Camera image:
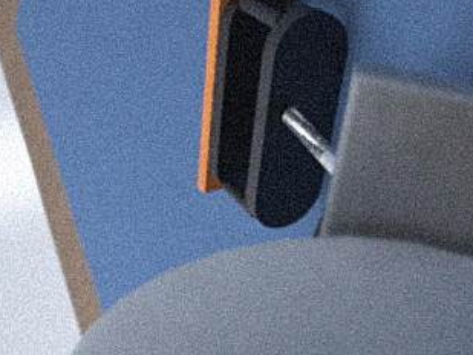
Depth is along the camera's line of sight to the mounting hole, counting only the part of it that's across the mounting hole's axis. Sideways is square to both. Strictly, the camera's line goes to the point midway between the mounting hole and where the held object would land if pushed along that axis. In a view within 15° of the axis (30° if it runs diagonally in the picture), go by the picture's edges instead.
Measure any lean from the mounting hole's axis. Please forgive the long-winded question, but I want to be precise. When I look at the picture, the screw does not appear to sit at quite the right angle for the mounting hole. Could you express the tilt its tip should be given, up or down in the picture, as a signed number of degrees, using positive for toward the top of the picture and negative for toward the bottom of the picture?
-8°
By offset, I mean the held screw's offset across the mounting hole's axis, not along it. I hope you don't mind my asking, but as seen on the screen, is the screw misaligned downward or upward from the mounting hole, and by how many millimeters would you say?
Downward, 1.7 mm
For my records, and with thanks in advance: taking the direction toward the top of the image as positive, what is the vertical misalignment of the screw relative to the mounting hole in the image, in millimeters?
-1.7 mm
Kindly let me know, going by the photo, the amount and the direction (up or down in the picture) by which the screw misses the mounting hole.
Down, 1.7 mm
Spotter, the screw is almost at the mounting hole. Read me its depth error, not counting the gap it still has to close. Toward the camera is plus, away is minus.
+2.7 mm
